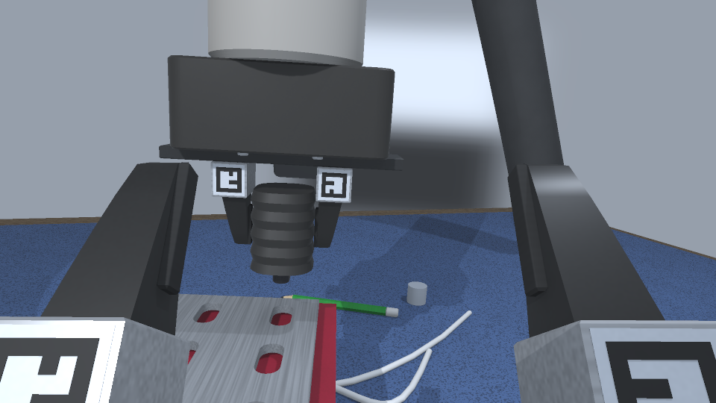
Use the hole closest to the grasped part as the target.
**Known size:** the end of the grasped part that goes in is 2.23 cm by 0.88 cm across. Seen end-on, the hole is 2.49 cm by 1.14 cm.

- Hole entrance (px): [281, 314]
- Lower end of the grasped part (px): [282, 276]
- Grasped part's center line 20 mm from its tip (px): [283, 240]
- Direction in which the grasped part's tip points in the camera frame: [-0.06, 0.98, 0.21]
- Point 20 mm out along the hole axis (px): [282, 280]
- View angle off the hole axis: 64 degrees
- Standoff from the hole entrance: 22.3 mm
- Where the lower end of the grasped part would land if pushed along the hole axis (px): [281, 314]

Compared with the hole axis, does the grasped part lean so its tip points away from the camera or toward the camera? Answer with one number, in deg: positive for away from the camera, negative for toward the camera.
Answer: 0

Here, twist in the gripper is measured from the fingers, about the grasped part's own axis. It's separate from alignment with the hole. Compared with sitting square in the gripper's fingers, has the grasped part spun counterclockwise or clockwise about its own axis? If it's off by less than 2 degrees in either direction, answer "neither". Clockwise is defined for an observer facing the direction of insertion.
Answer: neither
